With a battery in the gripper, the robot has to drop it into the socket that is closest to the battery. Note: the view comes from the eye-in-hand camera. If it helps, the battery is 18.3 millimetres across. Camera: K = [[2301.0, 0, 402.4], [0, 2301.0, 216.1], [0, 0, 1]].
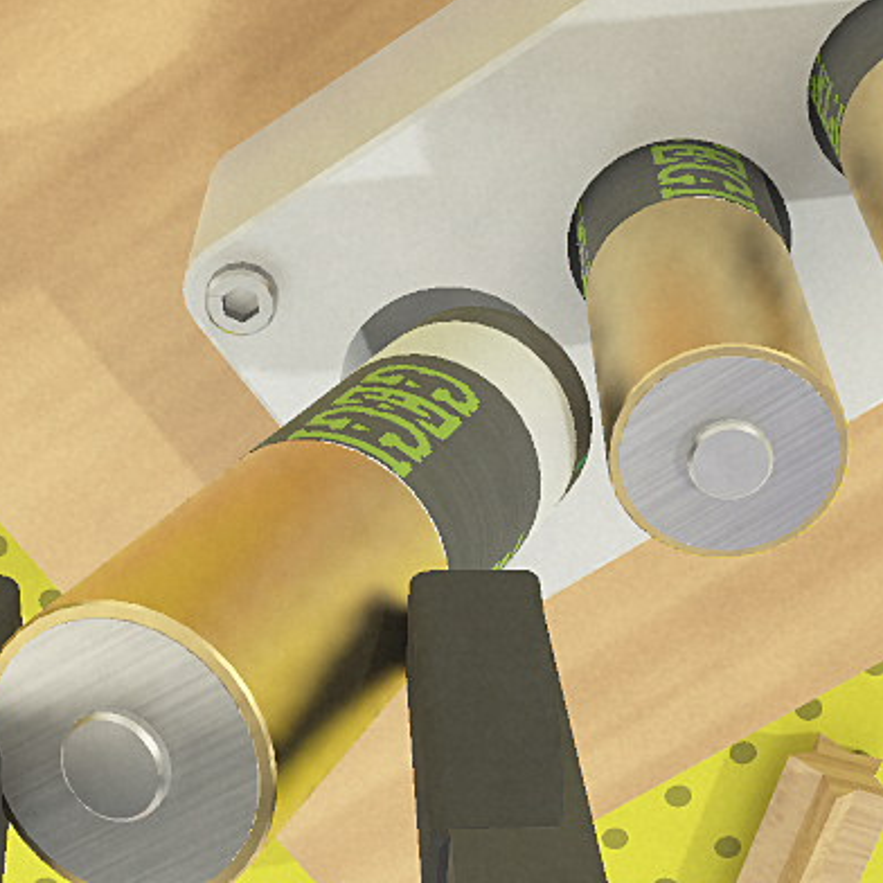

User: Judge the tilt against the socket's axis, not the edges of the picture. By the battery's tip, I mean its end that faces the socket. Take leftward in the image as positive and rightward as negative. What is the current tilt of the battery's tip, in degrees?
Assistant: -18.6°
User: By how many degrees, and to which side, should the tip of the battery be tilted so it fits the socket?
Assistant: 18.6° to the left
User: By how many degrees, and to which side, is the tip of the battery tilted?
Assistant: 18.6° to the right
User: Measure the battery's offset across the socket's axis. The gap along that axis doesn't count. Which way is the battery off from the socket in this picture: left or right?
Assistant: right
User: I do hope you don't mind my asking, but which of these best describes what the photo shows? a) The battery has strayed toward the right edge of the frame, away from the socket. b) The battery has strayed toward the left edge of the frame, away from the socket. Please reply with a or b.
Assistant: a
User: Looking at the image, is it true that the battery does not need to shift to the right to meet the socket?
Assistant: Yes
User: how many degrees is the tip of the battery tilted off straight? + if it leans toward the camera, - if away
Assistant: -9.9°
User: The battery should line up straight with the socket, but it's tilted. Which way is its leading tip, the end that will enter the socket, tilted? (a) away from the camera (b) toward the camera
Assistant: a
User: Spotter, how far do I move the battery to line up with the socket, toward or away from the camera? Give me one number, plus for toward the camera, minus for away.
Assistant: -11 mm
